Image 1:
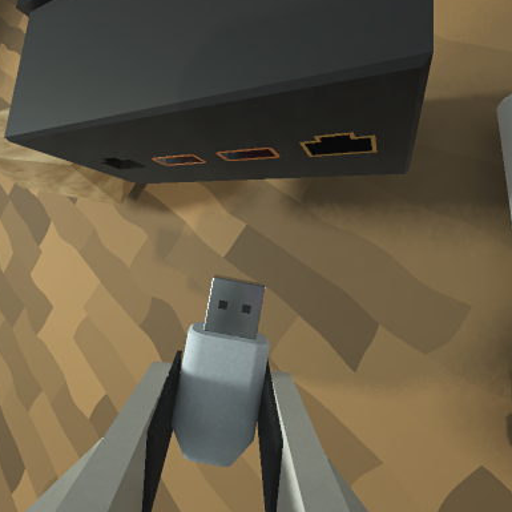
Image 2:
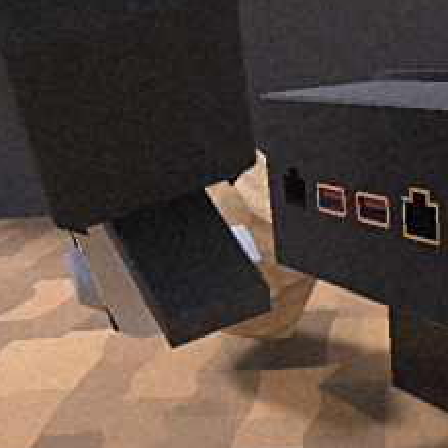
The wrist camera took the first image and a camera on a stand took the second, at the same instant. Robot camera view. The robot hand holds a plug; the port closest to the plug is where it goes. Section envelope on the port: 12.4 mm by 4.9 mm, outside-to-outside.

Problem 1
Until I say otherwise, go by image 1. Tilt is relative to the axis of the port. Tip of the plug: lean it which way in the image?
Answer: Left

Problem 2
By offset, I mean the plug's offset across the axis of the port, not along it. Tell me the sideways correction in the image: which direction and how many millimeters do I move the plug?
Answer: Left, 0.7 mm

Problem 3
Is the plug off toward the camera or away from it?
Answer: away

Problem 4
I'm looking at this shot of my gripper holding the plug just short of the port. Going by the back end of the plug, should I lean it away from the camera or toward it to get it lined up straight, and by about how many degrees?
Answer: Toward the camera, 3°
